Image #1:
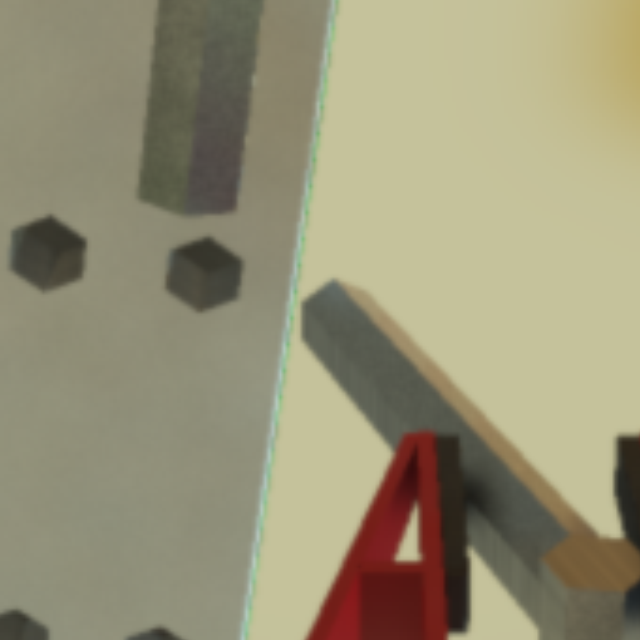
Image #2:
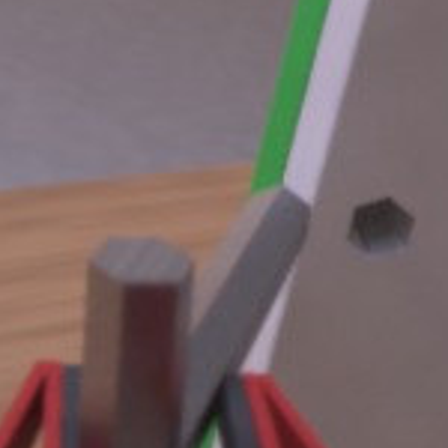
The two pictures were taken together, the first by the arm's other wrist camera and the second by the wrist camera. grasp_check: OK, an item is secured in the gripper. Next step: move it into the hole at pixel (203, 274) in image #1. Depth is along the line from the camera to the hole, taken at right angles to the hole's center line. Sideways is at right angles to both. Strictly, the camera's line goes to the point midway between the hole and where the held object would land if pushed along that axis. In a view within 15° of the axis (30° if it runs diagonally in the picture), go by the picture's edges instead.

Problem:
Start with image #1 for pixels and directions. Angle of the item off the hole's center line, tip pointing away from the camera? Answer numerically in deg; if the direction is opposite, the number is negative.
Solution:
4

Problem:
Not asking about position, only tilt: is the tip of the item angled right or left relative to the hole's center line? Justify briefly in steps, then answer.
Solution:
Tip at [332, 313]
50 mm back along its center line: [525, 532]
If it were straight, that would be at [319, 563]
The difference has a component of 202.7 px right
At about 11.23 px/mm, that's 202.7 / 11.23 = 18.0 mm
Its rear end leans asin(18.0 / 50) = 21° that way, so its tip points left
So: left
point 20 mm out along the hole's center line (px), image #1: [186, 355]
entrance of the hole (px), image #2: [380, 228]
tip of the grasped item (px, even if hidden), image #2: [280, 213]
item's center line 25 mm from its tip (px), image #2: [234, 294]
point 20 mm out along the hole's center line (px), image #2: [419, 296]
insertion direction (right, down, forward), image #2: [0.04, -0.26, 0.97]
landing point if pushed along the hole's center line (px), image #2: [276, 202]
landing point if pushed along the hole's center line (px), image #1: [333, 298]

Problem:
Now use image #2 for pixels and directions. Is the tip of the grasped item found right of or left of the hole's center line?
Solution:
left

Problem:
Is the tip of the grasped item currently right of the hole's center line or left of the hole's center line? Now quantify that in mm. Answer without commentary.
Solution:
left, 11.4 mm
